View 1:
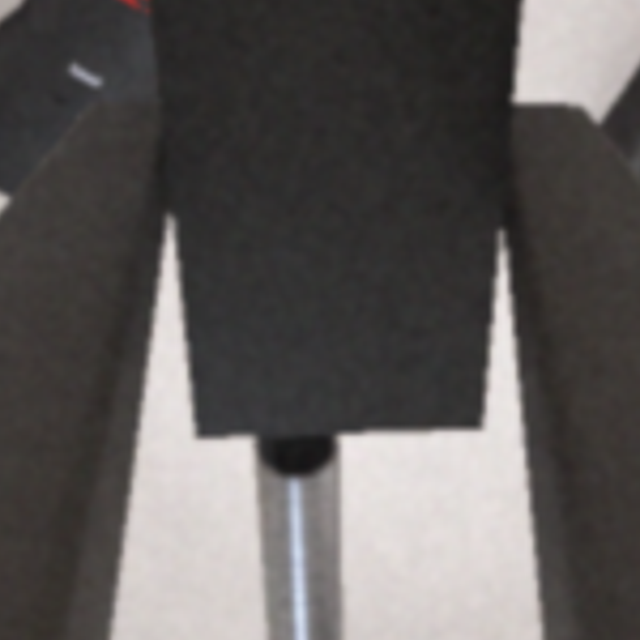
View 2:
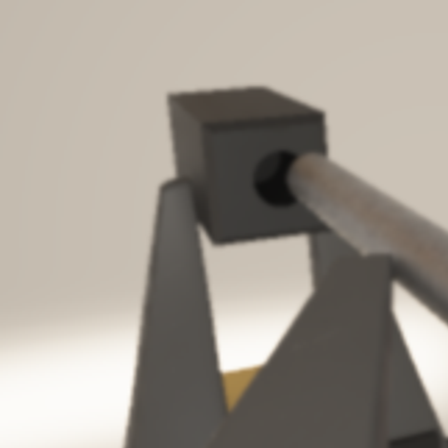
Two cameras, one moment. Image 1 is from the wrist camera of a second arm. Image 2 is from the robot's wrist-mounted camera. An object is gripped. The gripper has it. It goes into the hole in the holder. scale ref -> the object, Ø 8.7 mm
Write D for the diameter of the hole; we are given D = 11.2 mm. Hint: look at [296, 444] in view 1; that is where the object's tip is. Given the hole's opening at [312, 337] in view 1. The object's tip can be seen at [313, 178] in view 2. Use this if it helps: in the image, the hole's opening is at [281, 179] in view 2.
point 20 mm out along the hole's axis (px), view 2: [304, 197]
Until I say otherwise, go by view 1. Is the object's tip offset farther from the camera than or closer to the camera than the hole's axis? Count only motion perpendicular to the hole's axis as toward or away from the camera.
farther
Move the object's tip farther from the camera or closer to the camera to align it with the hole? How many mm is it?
closer, 3.2 mm
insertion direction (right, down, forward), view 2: [-0.34, -0.22, 0.92]
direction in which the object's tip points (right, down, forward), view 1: [-0.01, -0.76, -0.65]
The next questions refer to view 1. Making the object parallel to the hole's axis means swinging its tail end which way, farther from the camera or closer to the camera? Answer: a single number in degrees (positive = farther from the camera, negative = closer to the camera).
0
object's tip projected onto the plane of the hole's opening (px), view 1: [291, 311]
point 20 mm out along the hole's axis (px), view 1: [315, 471]
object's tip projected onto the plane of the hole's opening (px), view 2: [289, 161]
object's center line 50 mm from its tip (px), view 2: [399, 241]
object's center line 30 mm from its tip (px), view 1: [303, 607]
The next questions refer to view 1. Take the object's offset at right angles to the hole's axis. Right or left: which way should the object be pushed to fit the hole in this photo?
It should be pushed to the right.
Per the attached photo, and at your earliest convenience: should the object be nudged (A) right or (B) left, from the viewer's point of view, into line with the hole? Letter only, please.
A
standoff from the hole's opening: 19.9 mm
